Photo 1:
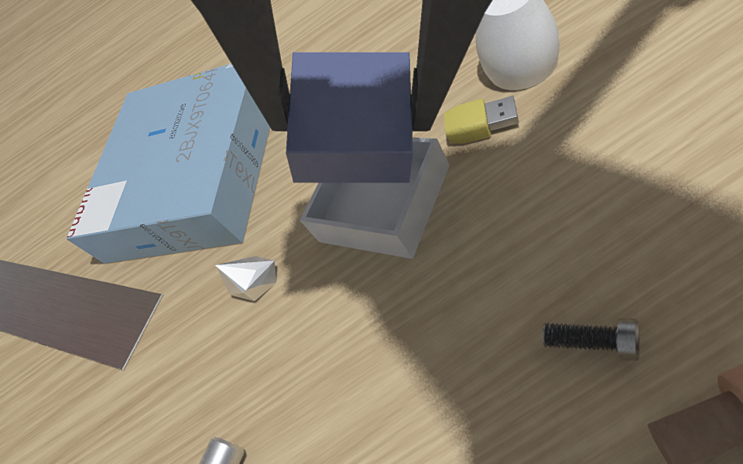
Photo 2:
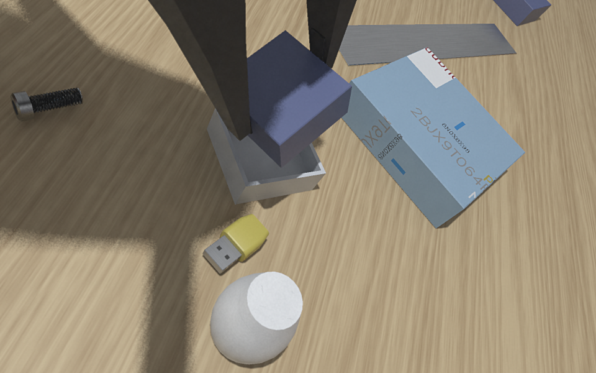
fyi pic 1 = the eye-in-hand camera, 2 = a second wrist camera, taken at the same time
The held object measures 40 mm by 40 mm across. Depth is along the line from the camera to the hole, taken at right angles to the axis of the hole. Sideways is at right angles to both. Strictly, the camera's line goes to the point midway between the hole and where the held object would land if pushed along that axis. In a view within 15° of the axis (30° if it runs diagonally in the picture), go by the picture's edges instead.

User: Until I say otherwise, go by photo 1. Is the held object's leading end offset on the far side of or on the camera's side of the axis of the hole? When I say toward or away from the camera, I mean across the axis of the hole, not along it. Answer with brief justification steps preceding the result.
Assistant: Photo 1: leading end at (352, 134), hole at (367, 180)
Photo 2: leading end at (284, 111), hole at (271, 141)
Let g be the gap along the axis, d the offset away from photo 1's camera, and s the offset to the right in photo 1
s ≈ 4.5 mm
In photo 1 it looks 16.7 mm out along the axis: 0.7 g + 0.72 d - 0.01 s = 16.7
In photo 2 it looks -2.0 mm across the axis (right is positive): 1.0 d + 0.08 s = -2.0
Solving: g = 26.3 mm, d = -2.4 mm
=> Camera's side
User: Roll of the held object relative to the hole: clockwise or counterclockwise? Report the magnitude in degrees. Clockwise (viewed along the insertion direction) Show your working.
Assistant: Across its leading end, its midline runs from (297, 134) to (406, 134)
Matched to the hole, that would run from (302, 117) to (403, 151)
So it's rolled about 21° counterclockwise
=> Counterclockwise, 21°
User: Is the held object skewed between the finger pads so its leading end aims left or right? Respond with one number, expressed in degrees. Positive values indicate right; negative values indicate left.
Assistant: 0
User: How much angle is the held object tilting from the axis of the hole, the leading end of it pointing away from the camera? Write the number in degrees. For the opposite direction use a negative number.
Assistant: 19
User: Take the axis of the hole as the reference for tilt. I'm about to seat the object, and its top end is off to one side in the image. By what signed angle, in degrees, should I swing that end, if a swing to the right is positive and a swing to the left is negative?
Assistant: -15°
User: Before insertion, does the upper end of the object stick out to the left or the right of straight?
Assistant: right
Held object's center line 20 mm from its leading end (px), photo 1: (350, 100)
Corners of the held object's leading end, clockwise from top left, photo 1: (300, 89), (405, 89), (408, 182), (294, 182)
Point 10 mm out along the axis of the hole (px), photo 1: (357, 165)
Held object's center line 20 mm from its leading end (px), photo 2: (282, 84)
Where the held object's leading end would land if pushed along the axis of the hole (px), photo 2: (264, 145)
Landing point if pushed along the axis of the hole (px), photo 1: (379, 177)
